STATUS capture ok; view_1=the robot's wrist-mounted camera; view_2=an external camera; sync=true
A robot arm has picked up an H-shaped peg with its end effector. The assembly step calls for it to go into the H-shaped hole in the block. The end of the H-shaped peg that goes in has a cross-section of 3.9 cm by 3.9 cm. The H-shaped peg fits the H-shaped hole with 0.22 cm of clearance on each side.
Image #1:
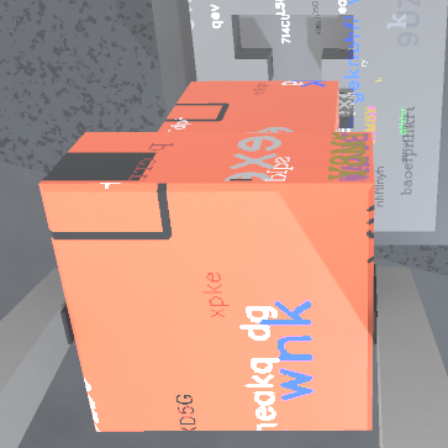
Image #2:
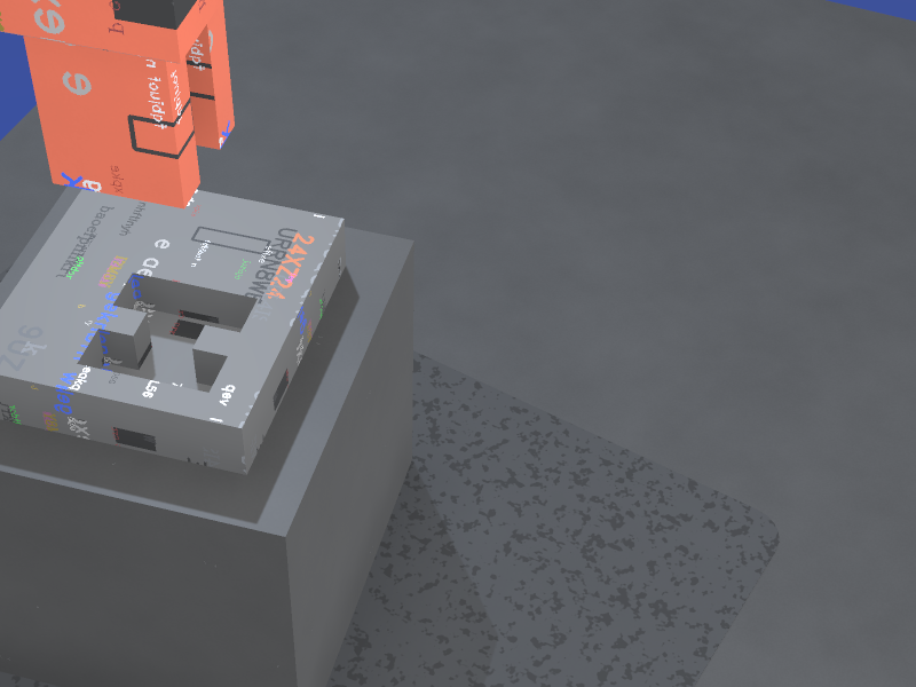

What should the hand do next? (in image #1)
It's lined up and straight, so slide it straight in.
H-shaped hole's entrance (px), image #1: [294, 73]
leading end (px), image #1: [269, 148]
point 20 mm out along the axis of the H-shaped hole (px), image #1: [290, 91]
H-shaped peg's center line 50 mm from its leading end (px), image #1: [243, 241]
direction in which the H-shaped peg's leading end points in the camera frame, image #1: [0.00, -0.45, 0.89]
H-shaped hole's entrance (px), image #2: [169, 330]
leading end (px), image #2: [145, 153]
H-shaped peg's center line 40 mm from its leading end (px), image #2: [128, 35]
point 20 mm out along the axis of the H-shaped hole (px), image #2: [162, 284]
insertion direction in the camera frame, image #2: [-0.03, 0.71, 0.71]
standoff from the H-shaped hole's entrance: 72.0 mm
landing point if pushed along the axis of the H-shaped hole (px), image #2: [171, 333]
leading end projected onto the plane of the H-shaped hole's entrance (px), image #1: [291, 70]
